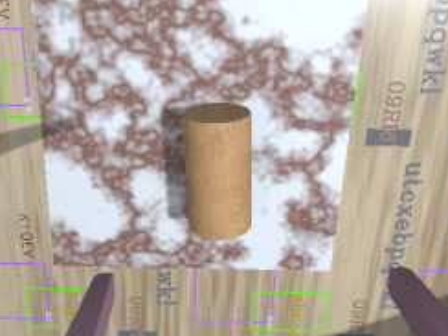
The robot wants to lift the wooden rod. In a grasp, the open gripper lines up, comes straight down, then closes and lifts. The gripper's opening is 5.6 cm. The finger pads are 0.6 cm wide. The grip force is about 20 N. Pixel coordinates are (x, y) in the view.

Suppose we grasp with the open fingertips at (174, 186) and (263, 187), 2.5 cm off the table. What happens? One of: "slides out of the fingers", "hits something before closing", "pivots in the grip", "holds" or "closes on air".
holds
